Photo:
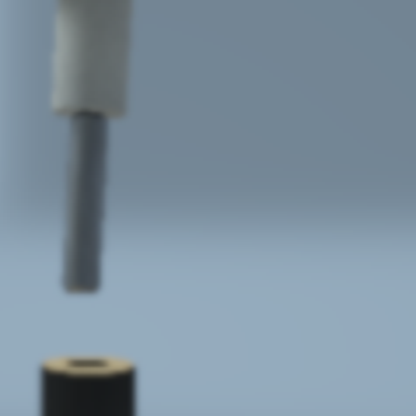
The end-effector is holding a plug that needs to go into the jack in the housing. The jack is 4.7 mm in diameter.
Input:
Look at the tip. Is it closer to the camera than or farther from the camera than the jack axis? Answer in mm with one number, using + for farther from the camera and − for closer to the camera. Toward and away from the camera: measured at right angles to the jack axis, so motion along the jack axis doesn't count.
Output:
-1
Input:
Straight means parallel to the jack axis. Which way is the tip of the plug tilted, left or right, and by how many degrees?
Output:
Left, 2.1 degrees
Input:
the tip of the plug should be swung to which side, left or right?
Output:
right
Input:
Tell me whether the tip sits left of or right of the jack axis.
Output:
left
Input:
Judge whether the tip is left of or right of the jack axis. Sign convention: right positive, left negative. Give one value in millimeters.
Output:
-1
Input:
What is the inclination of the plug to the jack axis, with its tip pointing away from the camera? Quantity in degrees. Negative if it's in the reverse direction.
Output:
-6.2
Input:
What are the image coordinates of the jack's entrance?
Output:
(88, 364)
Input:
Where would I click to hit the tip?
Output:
(80, 293)
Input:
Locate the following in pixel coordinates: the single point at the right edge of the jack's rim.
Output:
(110, 364)
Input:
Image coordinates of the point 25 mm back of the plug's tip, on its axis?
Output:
(93, 41)
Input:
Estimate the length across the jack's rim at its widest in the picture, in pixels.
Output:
44 px
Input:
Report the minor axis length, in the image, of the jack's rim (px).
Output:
8 px
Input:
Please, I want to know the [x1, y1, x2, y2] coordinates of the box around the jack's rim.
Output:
[66, 360, 110, 368]
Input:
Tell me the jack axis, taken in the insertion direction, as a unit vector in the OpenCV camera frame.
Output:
[-0.01, 0.98, 0.22]
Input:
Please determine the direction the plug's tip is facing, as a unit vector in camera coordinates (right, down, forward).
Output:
[-0.05, 0.99, 0.11]
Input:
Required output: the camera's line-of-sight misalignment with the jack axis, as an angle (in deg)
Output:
79.8 degrees
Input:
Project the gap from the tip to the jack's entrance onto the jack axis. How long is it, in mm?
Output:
8 mm
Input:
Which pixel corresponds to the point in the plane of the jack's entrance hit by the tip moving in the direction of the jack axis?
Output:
(79, 366)
